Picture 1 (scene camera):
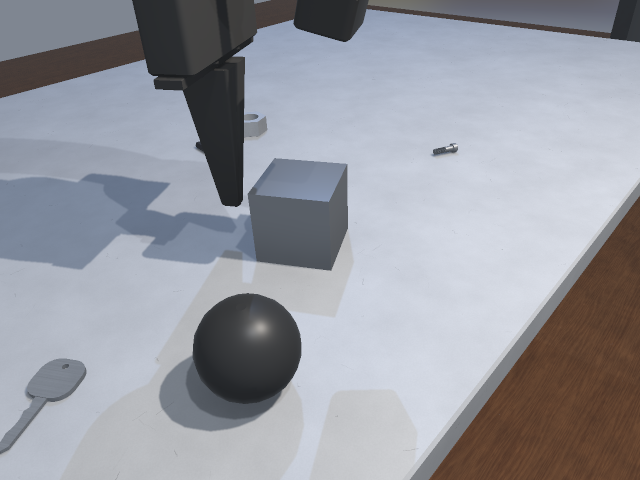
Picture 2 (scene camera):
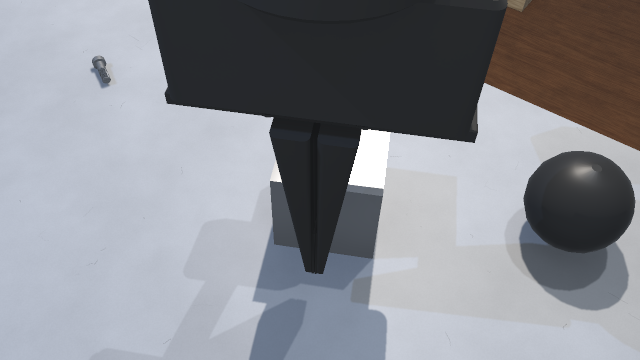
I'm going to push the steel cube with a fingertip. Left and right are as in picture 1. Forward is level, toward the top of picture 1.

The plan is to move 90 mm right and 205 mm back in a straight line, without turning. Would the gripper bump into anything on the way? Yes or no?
Yes
